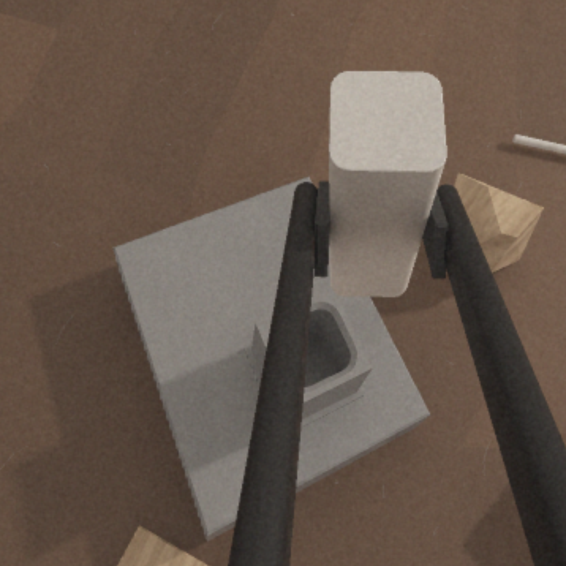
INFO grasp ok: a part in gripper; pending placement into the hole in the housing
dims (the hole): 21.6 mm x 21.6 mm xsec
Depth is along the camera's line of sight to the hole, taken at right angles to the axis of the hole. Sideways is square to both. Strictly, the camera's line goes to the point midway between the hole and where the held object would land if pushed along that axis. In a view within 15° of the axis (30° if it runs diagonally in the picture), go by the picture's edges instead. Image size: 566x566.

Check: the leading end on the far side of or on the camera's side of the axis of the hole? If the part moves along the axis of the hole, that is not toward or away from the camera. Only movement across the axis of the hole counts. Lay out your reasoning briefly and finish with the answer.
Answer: Leading end at (368, 258), hole at (313, 345)
Gap along the axis ≈ 81.1 mm
Pushed straight in, it lands at (324, 356)
Its miss has a component of 5.5 px towards the camera
Scale that way ≈ 3.1 px/mm
Offset = 5.5 / 3.1 = 1.8 mm
So: camera's side
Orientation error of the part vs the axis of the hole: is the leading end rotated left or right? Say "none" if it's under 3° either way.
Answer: right
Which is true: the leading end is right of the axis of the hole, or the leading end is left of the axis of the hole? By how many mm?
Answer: right, 4.8 mm
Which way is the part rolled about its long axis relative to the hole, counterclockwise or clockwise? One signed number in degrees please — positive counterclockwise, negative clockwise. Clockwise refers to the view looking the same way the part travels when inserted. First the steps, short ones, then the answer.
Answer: Across its leading end, its midline runs from (330, 257) to (406, 259)
Matched to the hole, that would run from (334, 275) to (401, 242)
So it's rolled about 27° clockwise
So: -27
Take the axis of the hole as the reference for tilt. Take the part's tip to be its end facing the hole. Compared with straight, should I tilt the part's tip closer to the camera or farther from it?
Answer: Closer to the camera.
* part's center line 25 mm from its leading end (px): (373, 219)
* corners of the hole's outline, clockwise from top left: (270, 328), (328, 302), (357, 362), (297, 391)
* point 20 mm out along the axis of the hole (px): (321, 325)
